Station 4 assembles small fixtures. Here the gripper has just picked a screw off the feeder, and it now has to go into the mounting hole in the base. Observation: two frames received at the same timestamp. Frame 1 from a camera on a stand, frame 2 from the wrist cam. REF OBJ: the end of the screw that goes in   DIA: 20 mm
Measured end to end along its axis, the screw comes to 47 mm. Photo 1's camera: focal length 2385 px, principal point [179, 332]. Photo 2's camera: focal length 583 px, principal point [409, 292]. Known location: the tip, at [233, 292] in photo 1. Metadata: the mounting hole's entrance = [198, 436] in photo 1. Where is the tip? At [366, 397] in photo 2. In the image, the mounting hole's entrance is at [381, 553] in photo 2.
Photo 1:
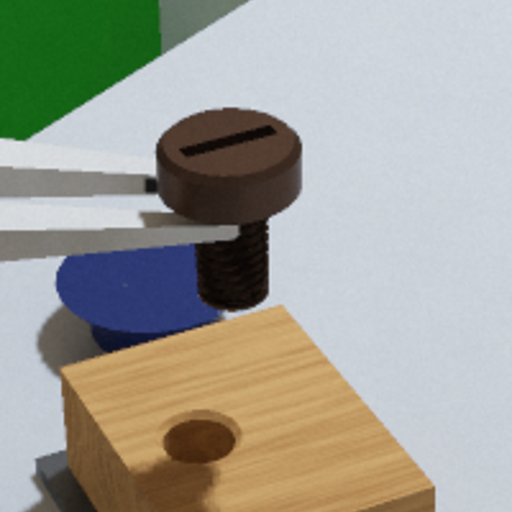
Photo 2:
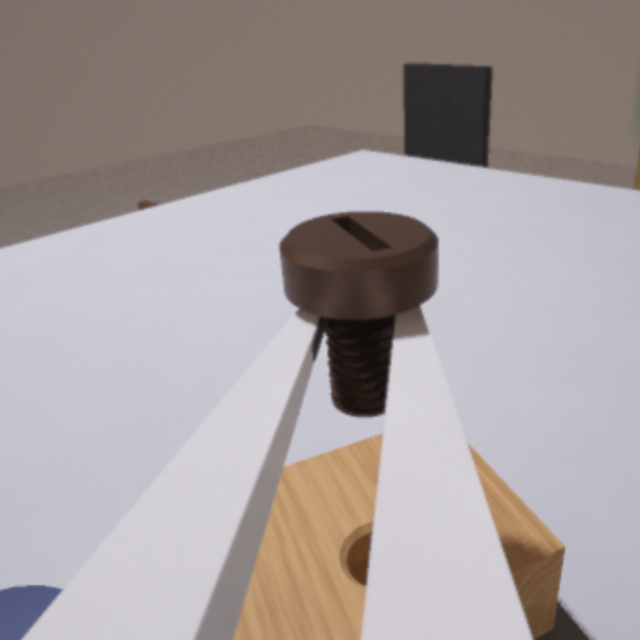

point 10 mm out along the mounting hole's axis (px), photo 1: [197, 407]
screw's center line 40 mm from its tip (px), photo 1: [229, 165]
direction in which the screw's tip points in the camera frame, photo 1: [0.04, 0.81, 0.58]
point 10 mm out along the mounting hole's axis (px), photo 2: [380, 527]
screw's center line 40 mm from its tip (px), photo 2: [360, 261]
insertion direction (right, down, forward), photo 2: [0.01, 0.90, 0.43]
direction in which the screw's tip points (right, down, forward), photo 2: [0.01, 0.90, 0.43]
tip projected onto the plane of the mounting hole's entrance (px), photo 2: [372, 523]
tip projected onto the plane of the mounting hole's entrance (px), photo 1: [237, 429]
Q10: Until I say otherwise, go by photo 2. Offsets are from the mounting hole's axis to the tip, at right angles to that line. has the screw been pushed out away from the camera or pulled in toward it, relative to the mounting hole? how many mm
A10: pushed out away from the camera, 11 mm
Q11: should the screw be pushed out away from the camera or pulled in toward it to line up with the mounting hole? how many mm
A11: pulled in toward the camera, 11 mm
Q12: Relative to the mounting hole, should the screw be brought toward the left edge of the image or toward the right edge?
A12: It should be brought toward the right edge.
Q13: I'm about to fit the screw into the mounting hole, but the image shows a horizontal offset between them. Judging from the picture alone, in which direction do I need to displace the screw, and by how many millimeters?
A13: Right, 2 mm.
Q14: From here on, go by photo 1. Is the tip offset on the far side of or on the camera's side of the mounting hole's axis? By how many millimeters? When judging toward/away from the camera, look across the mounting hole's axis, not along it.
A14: far side, 2 mm
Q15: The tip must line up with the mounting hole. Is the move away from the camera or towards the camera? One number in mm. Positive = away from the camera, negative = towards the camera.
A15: -2
